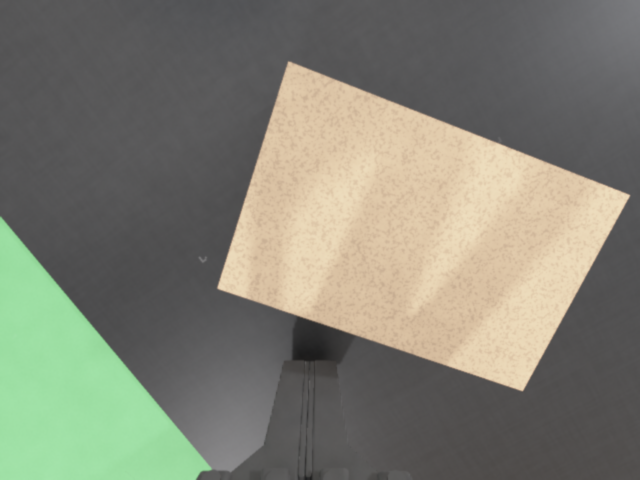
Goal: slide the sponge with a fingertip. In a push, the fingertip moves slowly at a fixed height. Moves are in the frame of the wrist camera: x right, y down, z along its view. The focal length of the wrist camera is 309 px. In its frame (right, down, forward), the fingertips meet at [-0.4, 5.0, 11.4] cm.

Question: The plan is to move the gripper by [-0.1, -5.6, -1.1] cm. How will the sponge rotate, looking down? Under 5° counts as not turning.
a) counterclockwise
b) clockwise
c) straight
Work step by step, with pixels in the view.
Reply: The push goes from [309, 374] to [305, 222].
In the view, it goes mostly up.
The center of mass is at [404, 234]. Projected to the push's height, it's at [398, 231].
The push's line passes left of the center of mass.
Pushing up, left of the center of mass, turns it clockwise.
Answer: b
